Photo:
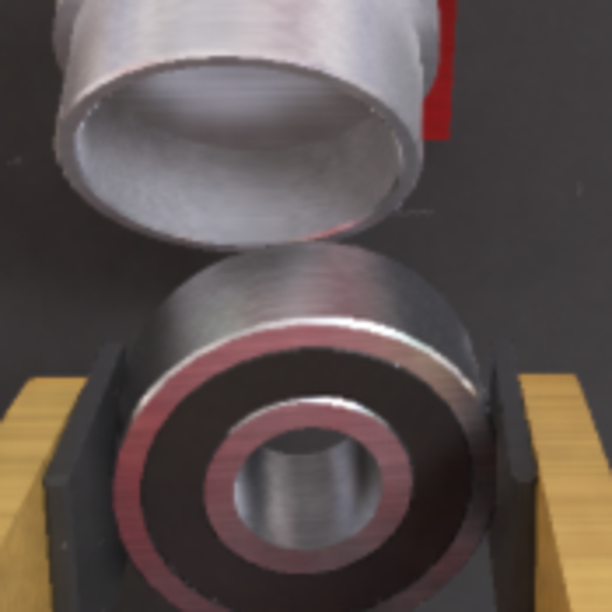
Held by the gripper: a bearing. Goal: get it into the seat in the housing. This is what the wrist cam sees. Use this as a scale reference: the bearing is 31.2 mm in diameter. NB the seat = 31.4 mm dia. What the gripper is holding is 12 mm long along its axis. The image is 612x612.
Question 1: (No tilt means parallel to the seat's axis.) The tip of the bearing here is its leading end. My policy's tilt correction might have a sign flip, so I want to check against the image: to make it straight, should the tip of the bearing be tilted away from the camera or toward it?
The tip should be tilted toward the camera.
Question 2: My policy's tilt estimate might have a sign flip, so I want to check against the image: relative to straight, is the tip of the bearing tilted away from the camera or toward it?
The tip is tilted away from the camera.
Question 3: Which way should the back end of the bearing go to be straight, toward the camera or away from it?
Away from the camera, by 32°.
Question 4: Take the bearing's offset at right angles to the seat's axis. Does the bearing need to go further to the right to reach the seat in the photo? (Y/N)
N
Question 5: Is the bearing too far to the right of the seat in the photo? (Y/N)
Y
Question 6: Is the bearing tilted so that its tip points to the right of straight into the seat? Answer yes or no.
no
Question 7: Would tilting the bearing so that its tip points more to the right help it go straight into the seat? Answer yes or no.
yes
